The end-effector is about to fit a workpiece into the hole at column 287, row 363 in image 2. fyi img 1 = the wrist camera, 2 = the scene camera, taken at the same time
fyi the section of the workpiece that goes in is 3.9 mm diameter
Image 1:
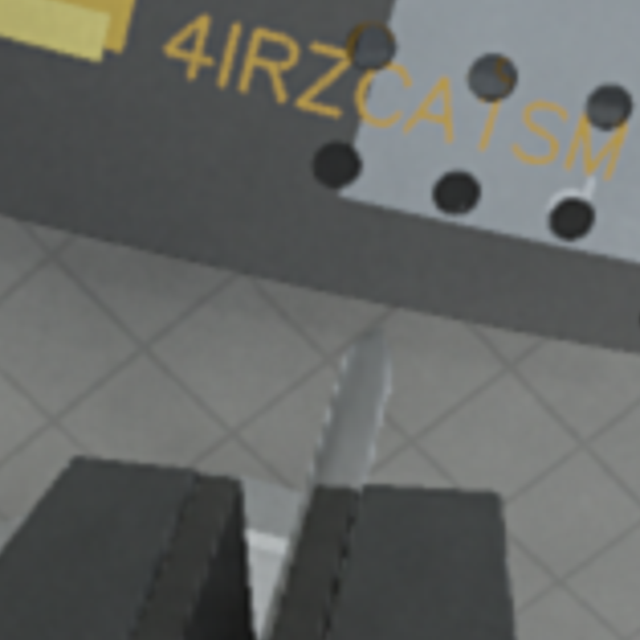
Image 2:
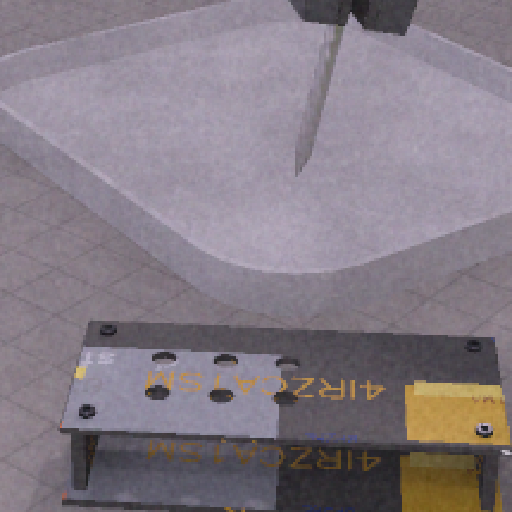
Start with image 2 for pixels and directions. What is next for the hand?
Swing the workpiece's rear end 12° left and 4° towards the camera, pivoting on its tip. Move the workpiece 1.0 mm left and 5.4 mm away from the camera. Then push it straight in.
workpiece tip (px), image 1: (378, 328)
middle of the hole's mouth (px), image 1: (337, 165)
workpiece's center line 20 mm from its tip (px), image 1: (340, 467)
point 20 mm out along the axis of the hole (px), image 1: (348, 234)
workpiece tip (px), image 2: (297, 175)
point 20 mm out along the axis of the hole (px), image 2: (289, 289)
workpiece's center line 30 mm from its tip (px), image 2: (329, 48)
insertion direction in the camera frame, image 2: [0.00, 0.91, 0.42]
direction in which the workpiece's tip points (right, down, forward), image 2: [-0.21, 0.91, 0.36]
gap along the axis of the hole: 51.6 mm
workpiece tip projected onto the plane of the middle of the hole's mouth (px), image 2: (291, 376)
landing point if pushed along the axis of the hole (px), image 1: (339, 120)

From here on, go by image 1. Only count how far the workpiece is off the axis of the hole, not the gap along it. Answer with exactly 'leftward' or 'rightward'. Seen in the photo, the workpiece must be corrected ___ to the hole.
leftward

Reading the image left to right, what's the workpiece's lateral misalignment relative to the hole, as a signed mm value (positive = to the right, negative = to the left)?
+1.1 mm
